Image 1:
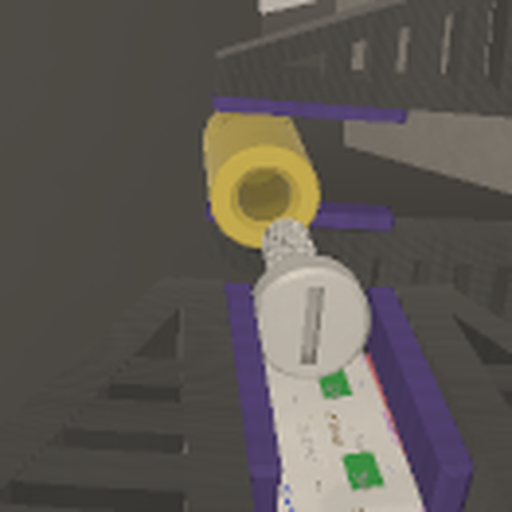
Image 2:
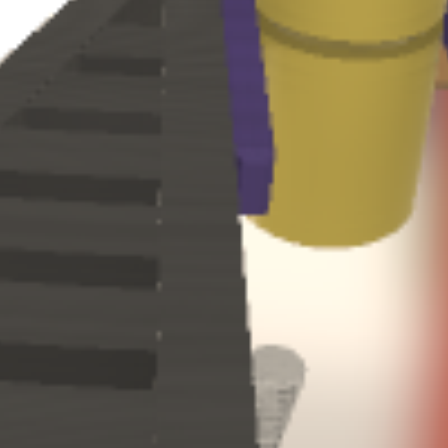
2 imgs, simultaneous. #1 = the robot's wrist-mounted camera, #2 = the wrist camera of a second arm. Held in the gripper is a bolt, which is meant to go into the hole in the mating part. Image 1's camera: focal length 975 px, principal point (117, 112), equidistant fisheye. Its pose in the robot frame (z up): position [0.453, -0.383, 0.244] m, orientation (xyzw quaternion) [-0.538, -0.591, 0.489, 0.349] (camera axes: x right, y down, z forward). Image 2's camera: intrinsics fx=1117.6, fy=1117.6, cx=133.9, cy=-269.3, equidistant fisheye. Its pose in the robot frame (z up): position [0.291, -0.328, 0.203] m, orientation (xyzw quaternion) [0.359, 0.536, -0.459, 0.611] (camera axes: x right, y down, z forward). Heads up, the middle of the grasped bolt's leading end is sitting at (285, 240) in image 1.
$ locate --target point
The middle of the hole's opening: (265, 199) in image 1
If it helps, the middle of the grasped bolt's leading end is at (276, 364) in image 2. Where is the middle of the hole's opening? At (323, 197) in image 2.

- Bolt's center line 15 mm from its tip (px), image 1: (300, 289)
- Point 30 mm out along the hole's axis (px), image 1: (296, 318)
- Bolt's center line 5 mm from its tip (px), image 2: (263, 404)
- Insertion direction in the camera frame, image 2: [0.03, -0.98, -0.20]
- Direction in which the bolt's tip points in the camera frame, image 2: [0.15, -0.96, -0.24]
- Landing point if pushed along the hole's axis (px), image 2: (299, 200)
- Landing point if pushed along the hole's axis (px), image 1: (269, 184)
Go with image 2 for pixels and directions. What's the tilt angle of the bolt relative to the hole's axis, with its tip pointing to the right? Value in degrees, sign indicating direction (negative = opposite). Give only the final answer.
7
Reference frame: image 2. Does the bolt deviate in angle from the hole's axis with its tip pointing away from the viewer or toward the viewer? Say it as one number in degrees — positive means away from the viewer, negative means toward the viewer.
-1
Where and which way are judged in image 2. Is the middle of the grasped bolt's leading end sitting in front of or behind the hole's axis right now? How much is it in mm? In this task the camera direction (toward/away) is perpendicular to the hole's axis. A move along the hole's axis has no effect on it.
In front, 0.6 mm
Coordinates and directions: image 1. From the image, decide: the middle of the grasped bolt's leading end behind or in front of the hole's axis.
In front
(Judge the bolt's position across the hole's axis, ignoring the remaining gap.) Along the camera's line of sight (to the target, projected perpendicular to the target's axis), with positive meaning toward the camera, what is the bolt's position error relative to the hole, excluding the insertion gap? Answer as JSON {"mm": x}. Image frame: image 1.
{"mm": 1.6}
